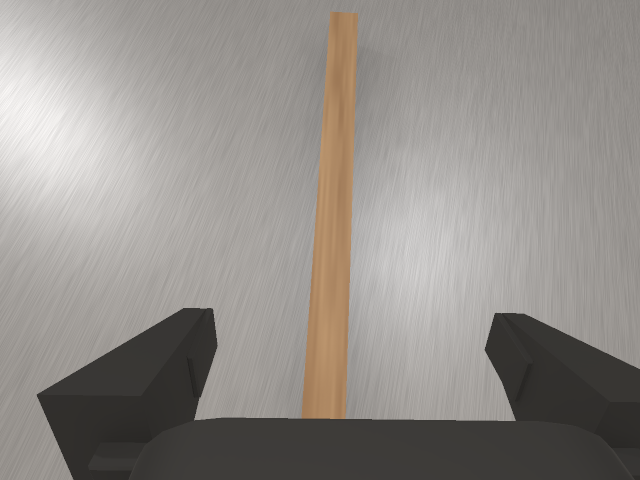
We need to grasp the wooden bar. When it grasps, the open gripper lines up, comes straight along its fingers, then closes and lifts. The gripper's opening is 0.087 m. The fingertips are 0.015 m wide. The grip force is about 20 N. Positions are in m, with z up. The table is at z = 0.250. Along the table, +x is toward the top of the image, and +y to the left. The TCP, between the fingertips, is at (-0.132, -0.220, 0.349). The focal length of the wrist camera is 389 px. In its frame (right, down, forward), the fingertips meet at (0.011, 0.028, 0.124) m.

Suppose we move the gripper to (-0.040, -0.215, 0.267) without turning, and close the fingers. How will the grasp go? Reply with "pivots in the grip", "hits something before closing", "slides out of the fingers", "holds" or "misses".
holds

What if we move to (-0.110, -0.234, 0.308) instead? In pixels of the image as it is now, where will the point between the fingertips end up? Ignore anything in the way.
(375, 295)

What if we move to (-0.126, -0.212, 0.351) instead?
(328, 309)
